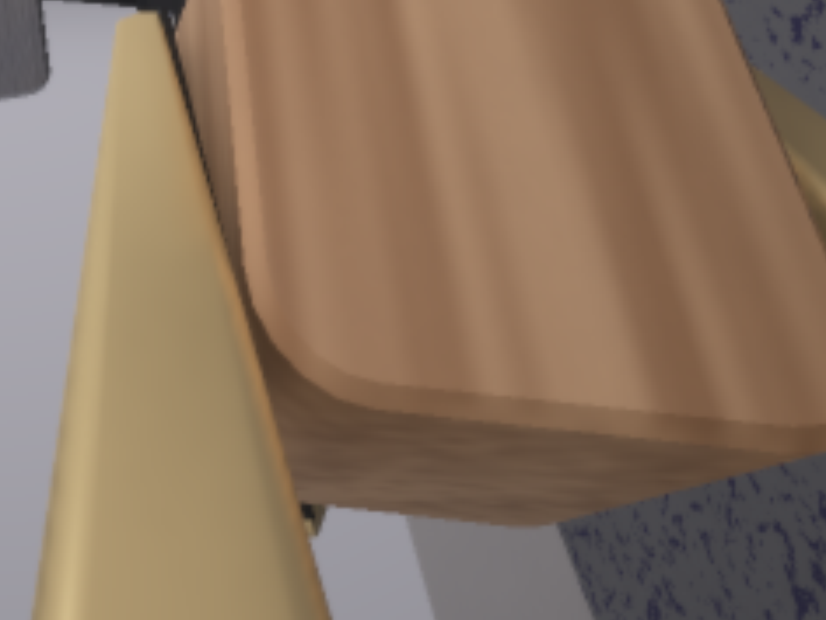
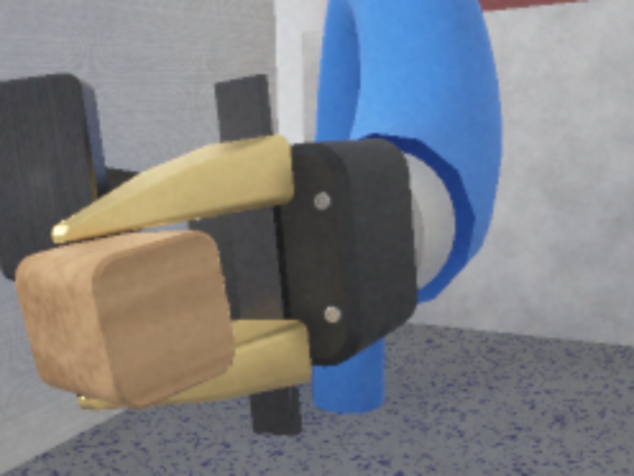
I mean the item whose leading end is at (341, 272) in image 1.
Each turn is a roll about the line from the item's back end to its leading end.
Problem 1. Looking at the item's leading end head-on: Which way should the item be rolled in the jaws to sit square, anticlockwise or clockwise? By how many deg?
5° clockwise
